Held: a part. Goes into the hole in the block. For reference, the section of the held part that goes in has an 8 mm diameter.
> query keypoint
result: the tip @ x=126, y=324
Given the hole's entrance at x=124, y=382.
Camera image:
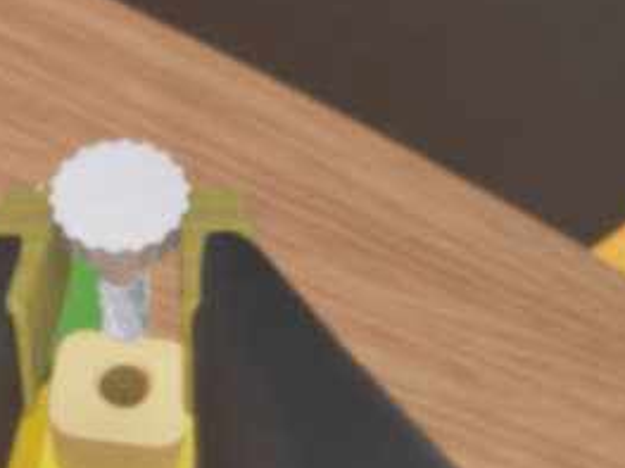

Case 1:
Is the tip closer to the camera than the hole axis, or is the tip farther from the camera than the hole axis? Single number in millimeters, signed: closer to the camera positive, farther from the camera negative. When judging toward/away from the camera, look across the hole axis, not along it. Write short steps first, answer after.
Tip at x=126, y=324, hole at x=124, y=382
Gap along the axis ≈ 20.8 mm
Pushed straight in, it lands at x=124, y=377
Its miss has a component of 4.8 px farther from the camera
Scale that way ≈ 4.53 px/mm
Offset = 4.8 / 4.53 = 1.1 mm
Answer: -1.1

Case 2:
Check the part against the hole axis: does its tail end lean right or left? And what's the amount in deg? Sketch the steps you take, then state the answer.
Tip at x=126, y=324
30 mm back along its center line: x=120, y=226
If it were straight, that would be at x=130, y=218
The difference has a component of 9.2 px left
At about 6.9 px/mm, that's 9.2 / 6.9 = 1.3 mm
Its tail end leans asin(1.3 / 30) = 2° that way, so its tip points right
Answer: 2 deg left

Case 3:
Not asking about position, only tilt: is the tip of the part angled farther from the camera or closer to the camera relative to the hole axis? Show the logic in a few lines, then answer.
Tip at x=126, y=324
30 mm back along its center line: x=120, y=226
If it were straight, that would be at x=130, y=218
The difference has a component of 7.6 px closer to the camera
At about 5.46 px/mm, that's 7.6 / 5.46 = 1.4 mm
Its tail end leans asin(1.4 / 30) = 3° that way, so its tip points farther from the camera
Answer: Farther
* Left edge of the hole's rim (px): x=99, y=381
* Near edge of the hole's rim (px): x=123, y=404
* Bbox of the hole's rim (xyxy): [99, 361, 148, 404]
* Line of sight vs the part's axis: 28 deg
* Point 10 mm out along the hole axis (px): x=125, y=358
